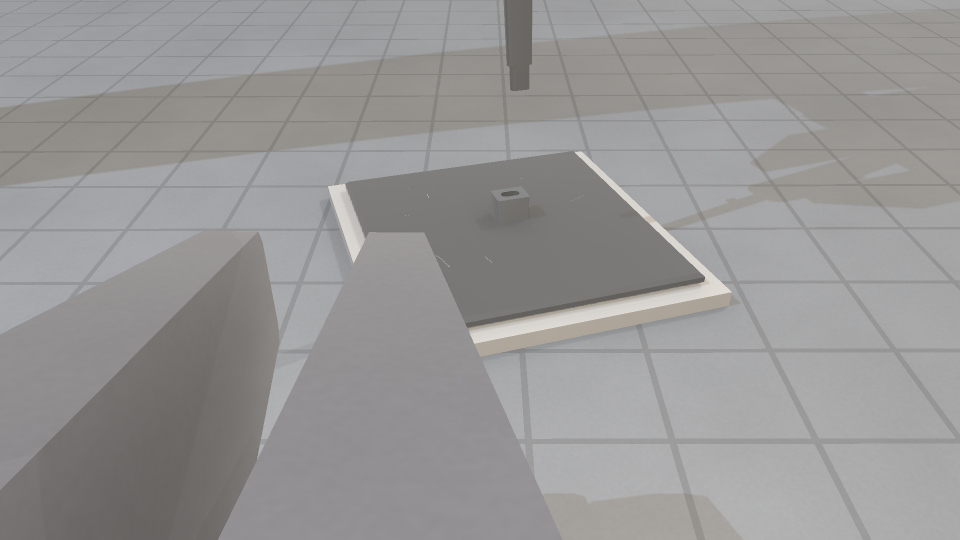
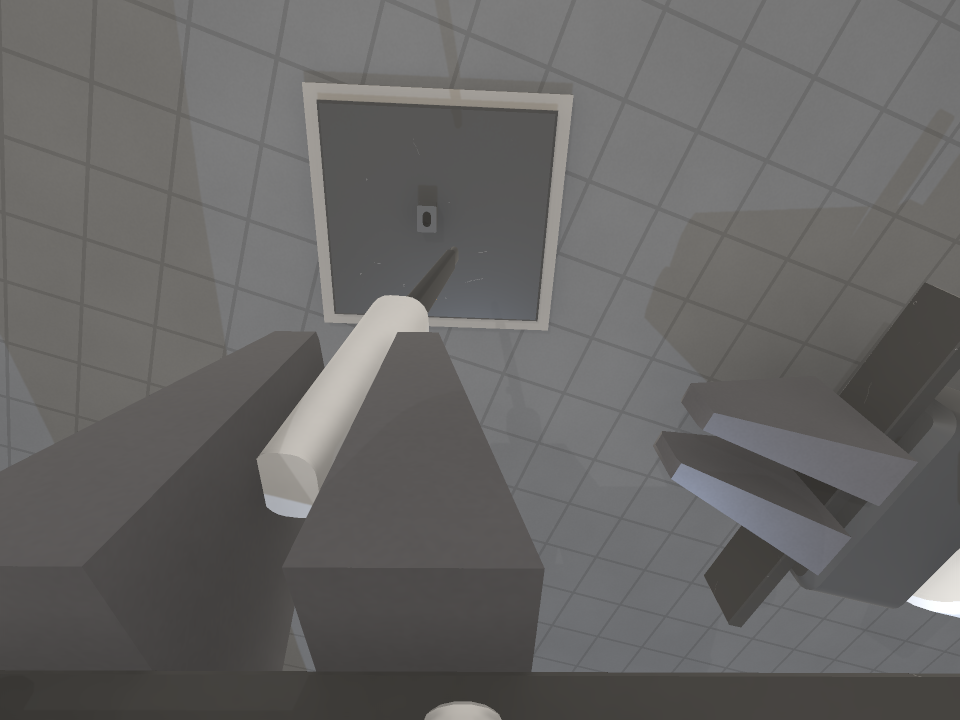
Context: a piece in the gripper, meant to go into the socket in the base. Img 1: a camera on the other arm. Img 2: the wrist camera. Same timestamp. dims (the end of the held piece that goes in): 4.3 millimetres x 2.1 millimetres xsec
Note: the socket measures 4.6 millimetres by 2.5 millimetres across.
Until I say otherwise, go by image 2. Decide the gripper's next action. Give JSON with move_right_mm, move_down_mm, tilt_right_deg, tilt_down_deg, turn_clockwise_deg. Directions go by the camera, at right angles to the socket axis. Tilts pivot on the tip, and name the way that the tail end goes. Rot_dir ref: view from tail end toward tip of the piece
{"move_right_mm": -9.2, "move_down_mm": -2.1, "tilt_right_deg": 9, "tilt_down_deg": 1, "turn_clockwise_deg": 2}
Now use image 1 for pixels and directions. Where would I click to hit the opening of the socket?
(510, 193)
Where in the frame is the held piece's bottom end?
(519, 89)
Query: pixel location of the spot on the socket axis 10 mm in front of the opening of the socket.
(510, 154)
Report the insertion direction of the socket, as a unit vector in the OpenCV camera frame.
[0.00, 0.84, 0.54]
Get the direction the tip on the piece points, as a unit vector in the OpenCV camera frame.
[0.04, 0.92, 0.40]
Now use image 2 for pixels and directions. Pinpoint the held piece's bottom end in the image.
(454, 254)
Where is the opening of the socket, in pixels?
(426, 219)
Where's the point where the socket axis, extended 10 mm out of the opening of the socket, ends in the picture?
(424, 227)
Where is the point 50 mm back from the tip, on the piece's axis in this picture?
(399, 331)
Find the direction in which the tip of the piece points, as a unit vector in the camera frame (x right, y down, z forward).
[0.16, -0.44, 0.88]
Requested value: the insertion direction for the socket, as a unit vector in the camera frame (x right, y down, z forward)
[-0.01, -0.46, 0.89]
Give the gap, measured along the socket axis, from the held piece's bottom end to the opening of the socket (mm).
29 mm
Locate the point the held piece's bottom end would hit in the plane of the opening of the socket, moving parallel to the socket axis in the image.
(457, 226)
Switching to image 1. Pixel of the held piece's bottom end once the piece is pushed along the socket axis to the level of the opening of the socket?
(516, 212)
